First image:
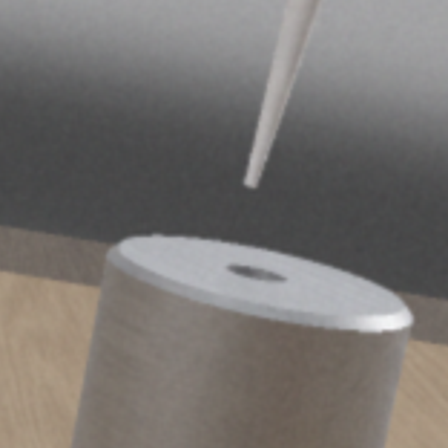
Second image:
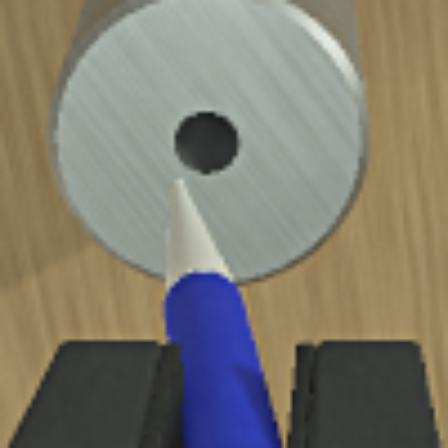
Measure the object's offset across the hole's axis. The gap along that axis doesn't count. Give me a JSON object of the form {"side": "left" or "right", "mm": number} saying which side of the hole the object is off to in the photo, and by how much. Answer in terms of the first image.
{"side": "left", "mm": 3}
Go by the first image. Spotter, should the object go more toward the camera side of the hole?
No
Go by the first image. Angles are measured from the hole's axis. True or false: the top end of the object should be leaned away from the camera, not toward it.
False
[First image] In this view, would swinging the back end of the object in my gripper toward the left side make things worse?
No
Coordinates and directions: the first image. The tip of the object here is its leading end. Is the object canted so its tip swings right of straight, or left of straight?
Left
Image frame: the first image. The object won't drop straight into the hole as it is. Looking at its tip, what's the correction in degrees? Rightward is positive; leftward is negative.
+5°
